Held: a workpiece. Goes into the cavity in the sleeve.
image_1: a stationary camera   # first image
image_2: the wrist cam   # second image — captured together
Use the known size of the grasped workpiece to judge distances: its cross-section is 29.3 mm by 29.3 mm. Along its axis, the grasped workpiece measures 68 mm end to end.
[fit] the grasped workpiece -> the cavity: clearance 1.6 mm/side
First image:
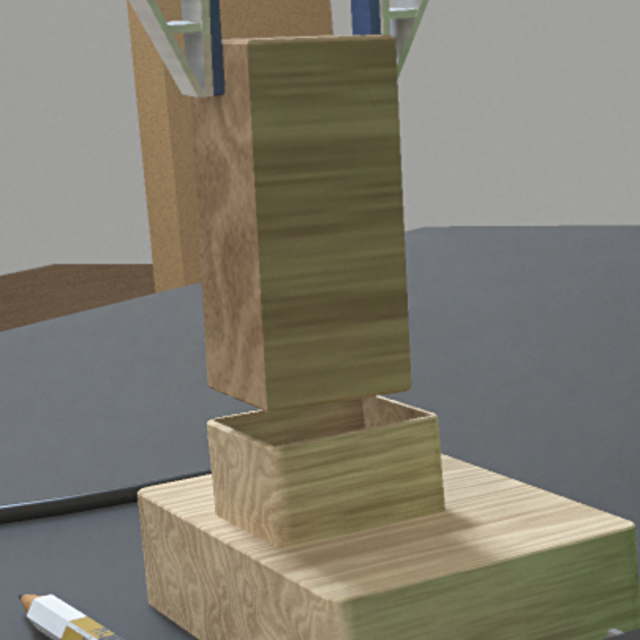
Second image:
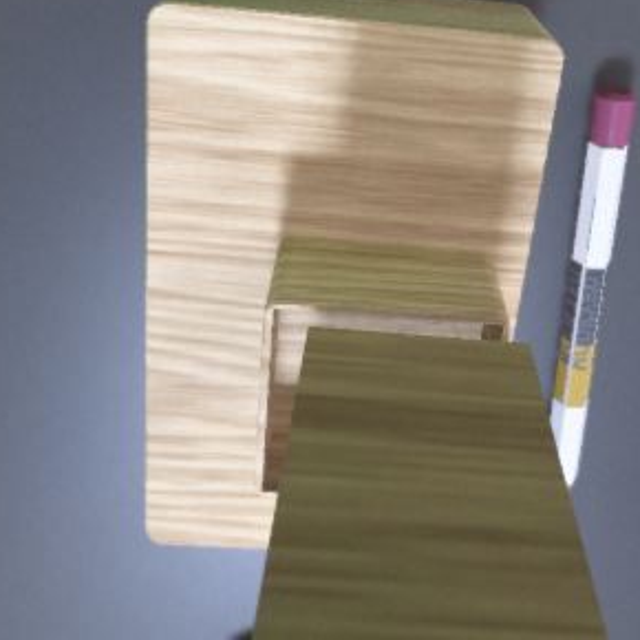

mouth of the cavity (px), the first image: (320, 417)
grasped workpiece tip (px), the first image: (308, 390)
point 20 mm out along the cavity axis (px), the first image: (312, 317)
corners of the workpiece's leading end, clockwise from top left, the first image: (213, 389), (343, 370), (406, 391), (269, 412)
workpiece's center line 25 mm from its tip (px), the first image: (302, 262)
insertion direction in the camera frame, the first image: [0.07, 0.99, 0.12]
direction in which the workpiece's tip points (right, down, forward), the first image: [0.03, 0.99, 0.12]
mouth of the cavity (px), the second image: (378, 411)
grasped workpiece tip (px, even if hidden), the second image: (408, 422)
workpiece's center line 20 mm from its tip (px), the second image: (410, 541)
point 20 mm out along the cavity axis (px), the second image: (379, 522)
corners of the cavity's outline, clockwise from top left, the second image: (273, 309), (503, 325), (472, 503), (261, 491)
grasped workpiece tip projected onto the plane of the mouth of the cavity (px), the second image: (406, 390)
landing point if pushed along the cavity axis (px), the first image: (311, 424)

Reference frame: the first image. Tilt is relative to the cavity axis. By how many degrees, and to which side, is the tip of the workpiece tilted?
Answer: 2.1° to the left

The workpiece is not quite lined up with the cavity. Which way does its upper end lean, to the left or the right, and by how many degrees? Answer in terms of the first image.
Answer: To the right, 2.1°

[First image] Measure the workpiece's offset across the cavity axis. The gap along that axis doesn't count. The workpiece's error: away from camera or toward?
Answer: Toward the camera.

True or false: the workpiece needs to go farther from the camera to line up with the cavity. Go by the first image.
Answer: True

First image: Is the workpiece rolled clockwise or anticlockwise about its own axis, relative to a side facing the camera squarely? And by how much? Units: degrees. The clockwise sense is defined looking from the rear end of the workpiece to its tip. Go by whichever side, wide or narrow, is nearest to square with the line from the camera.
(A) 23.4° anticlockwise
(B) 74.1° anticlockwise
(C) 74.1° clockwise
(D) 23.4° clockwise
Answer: A
